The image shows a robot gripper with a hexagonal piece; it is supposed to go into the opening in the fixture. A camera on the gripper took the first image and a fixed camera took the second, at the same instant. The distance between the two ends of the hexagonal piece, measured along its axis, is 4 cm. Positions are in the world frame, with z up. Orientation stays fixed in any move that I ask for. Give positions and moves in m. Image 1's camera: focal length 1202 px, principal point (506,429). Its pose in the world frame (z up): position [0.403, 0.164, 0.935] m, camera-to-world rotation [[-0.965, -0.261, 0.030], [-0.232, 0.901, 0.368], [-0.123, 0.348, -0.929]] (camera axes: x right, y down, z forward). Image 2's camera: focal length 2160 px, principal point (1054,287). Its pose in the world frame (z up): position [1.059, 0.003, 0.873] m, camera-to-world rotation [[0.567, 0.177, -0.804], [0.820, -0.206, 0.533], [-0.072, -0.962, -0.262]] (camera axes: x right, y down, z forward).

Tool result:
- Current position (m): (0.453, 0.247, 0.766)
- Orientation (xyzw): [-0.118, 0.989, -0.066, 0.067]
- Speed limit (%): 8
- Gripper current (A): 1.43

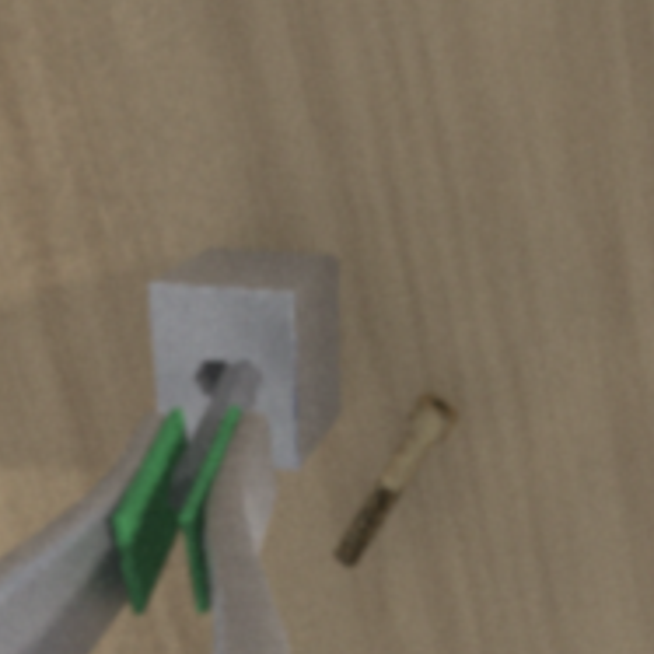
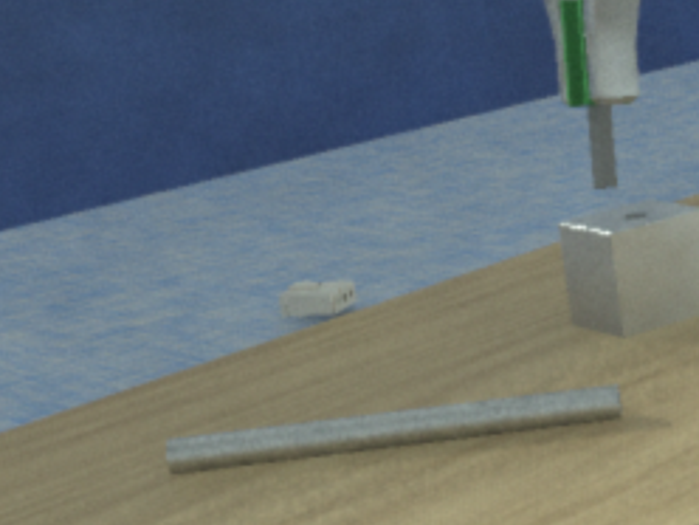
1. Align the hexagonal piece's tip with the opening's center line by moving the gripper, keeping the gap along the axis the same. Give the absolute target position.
(0.460, 0.252, 0.766)

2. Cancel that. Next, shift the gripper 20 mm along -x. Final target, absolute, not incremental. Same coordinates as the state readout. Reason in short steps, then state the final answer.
Now at (0.453, 0.247, 0.766)
Move by (-0.020, 0.000, 0.000)
x: 0.453 - 0.020 = 0.433
y: 0.247 + 0.000 = 0.247
z: 0.766 + 0.000 = 0.766
=> (0.433, 0.247, 0.766)
